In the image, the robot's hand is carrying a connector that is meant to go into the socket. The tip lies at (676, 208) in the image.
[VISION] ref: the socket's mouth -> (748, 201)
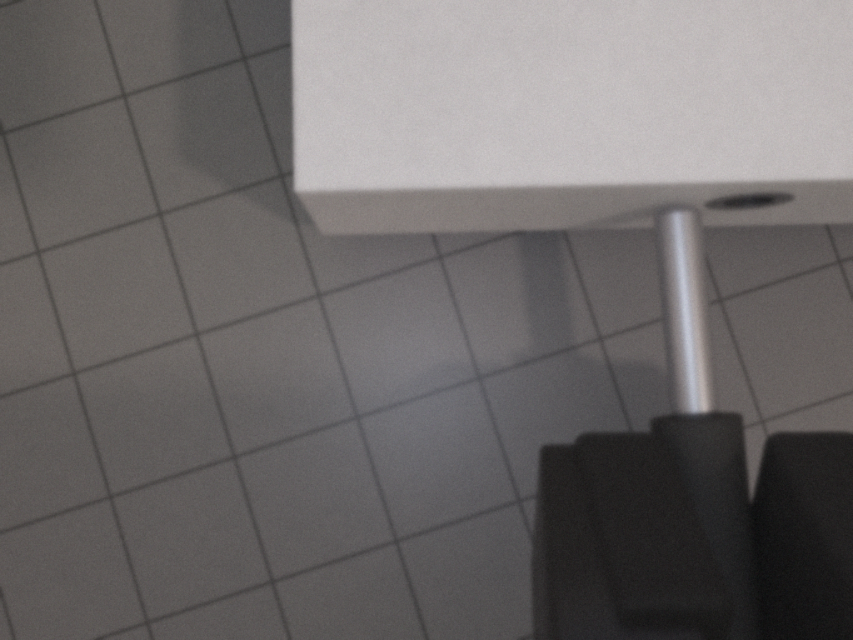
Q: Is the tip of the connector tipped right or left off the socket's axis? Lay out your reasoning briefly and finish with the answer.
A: Tip at (676, 208)
20 mm back along its center line: (697, 440)
If it were straight, that would be at (686, 442)
The difference has a component of 10.4 px right
At about 12.25 px/mm, that's 10.4 / 12.25 = 0.8 mm
Its tail end leans asin(0.8 / 20) = 2° that way, so its tip points left
Final answer: left
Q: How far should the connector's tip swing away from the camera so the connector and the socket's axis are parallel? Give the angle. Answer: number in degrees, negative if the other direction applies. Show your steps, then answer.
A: If it were straight, the connector would be seen about 79° from end-on
It's seen about 83° from end-on
Its tail end leans 83 - 79 = 4° away from the camera, so its tip points towards the camera
Final answer: 4
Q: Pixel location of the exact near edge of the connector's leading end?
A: (675, 206)
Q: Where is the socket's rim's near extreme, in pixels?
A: (749, 196)
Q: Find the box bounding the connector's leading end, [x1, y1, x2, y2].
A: [660, 205, 693, 210]
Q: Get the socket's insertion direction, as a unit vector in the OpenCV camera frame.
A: [-0.02, -1.00, 0.07]
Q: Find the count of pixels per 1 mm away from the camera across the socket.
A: 2.2
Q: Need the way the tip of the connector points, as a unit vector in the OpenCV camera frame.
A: [-0.09, -1.00, 0.01]
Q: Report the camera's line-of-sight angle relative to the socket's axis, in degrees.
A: 79°
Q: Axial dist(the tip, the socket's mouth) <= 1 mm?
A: yes
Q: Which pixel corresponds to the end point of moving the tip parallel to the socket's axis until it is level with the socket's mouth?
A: (676, 205)
